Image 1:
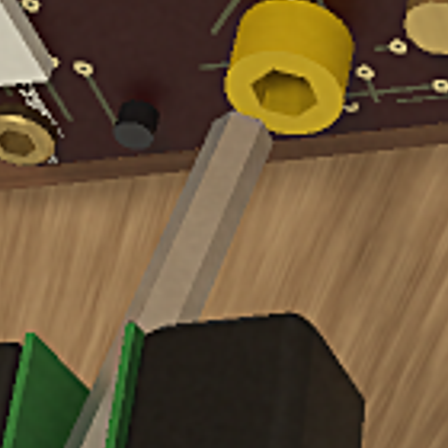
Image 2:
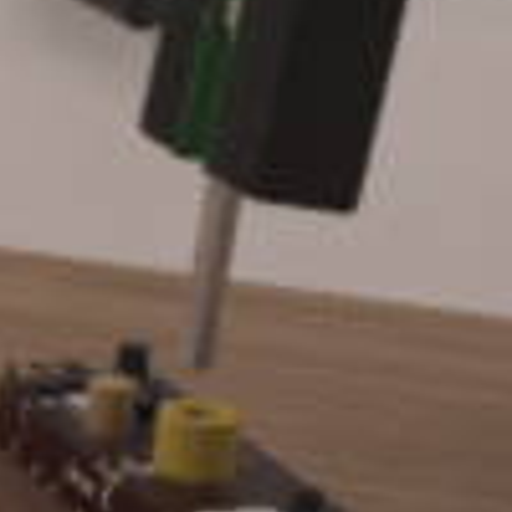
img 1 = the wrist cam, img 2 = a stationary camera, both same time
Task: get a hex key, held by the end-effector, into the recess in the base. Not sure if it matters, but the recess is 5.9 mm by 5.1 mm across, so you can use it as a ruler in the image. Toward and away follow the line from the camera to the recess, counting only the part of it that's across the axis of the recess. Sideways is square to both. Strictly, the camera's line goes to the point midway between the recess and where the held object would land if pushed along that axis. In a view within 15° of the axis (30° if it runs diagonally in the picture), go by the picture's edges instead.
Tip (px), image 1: (245, 129)
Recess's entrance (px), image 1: (284, 93)
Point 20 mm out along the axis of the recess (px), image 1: (247, 262)
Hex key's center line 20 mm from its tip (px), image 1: (165, 310)
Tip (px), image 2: (193, 364)
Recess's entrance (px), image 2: (199, 412)
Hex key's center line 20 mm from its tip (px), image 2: (220, 211)
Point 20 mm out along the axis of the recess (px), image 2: (215, 252)
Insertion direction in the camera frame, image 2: [-0.09, 0.98, 0.15]
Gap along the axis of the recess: 7 mm
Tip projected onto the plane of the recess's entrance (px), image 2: (188, 417)
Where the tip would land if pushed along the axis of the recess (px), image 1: (257, 77)

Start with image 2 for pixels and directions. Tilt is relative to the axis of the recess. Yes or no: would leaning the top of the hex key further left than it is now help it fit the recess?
yes

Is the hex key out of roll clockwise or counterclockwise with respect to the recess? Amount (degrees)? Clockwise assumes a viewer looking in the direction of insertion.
0.0°

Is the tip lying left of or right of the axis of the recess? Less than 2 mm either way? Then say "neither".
neither

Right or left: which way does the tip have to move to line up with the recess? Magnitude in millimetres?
Right, 1 mm

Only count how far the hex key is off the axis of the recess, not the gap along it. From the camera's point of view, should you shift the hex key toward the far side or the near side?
The far side

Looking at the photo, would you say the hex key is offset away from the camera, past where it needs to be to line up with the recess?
No

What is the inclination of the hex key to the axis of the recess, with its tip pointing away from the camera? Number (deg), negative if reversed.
7.7
